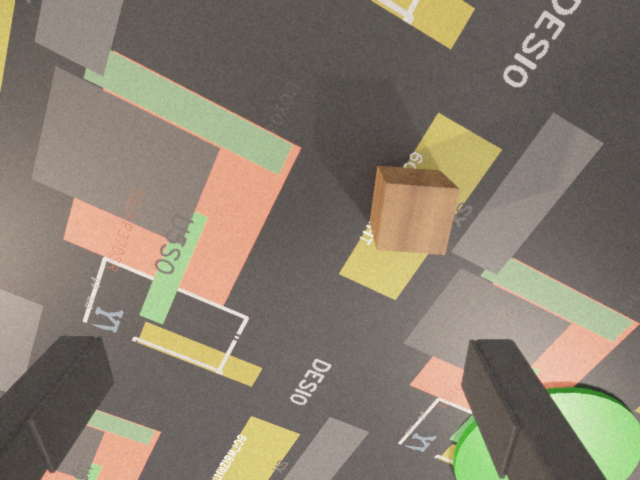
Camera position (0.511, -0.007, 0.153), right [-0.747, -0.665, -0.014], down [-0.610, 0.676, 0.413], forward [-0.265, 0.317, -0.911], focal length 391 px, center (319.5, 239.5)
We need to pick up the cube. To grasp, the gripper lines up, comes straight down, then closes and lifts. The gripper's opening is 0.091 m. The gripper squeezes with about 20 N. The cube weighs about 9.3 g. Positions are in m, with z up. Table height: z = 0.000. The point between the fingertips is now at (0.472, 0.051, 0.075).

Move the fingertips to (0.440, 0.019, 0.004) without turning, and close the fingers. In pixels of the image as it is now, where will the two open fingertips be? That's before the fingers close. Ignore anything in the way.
(300, 239) and (520, 240)

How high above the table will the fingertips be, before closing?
0.004 m

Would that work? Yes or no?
Yes
